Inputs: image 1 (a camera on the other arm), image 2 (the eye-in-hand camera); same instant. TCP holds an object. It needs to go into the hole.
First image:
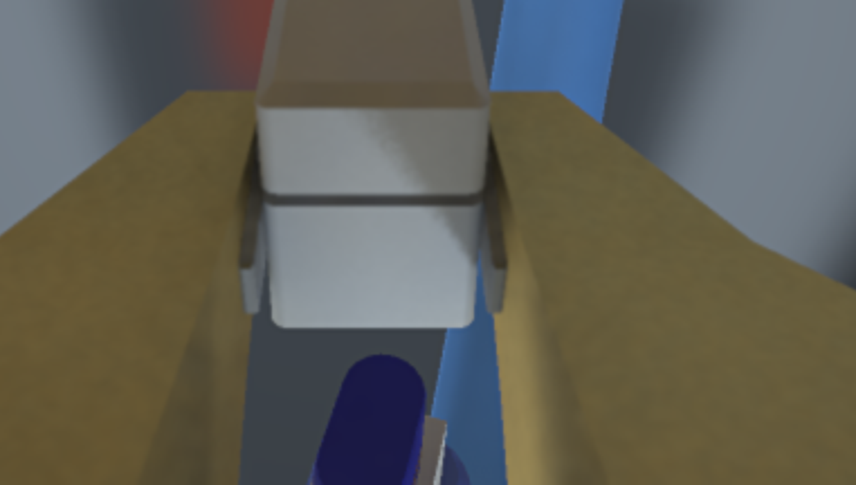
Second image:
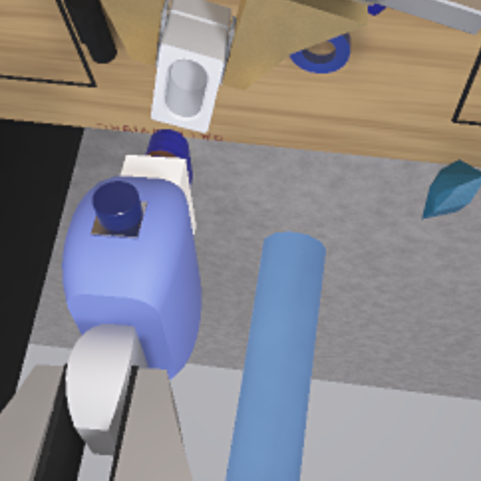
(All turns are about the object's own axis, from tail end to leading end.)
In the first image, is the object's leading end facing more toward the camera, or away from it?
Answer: Toward
